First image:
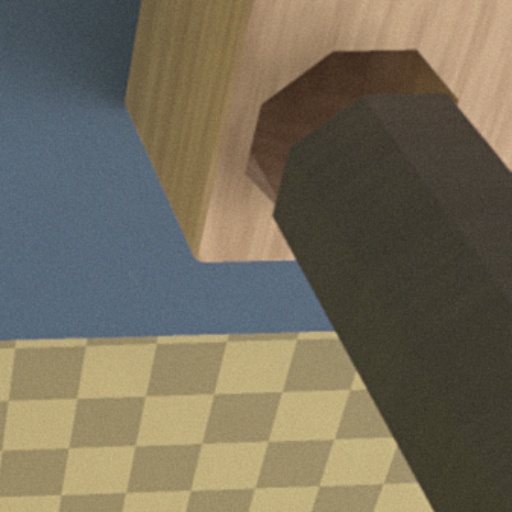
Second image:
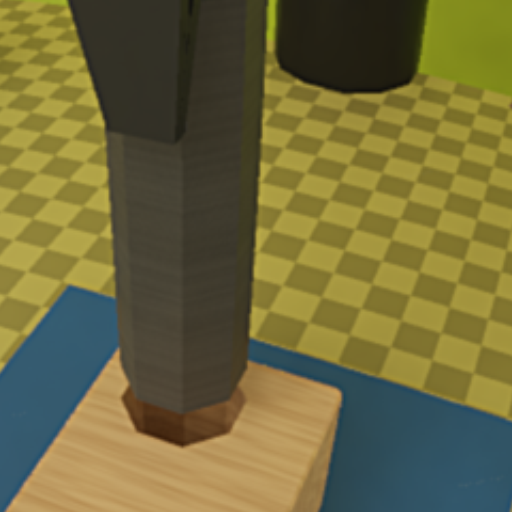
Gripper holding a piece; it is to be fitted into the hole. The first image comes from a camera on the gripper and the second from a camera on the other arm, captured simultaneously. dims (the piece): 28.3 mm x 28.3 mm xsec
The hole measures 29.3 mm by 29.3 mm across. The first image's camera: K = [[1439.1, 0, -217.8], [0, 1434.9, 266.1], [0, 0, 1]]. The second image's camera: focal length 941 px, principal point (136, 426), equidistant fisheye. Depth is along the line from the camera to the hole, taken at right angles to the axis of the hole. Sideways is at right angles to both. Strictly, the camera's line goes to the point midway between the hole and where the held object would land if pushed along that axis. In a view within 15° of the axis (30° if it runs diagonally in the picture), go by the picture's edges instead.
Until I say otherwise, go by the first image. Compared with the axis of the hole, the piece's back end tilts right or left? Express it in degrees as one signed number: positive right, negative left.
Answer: 0.0
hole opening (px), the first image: (350, 137)
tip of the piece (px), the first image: (378, 180)
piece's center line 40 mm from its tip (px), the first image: (502, 365)
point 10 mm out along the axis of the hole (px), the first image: (375, 174)
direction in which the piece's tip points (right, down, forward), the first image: [-0.04, -0.61, 0.79]
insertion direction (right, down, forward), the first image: [-0.04, -0.61, 0.79]
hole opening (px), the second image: (183, 398)
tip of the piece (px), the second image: (183, 366)
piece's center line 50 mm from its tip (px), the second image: (183, 195)
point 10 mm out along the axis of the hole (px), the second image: (183, 370)
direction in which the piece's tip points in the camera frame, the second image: [0.03, 0.66, 0.75]
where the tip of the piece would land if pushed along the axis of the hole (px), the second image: (183, 398)
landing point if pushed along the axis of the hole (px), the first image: (350, 137)
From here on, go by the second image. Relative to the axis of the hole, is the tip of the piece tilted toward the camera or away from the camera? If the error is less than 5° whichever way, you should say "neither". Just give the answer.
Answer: neither
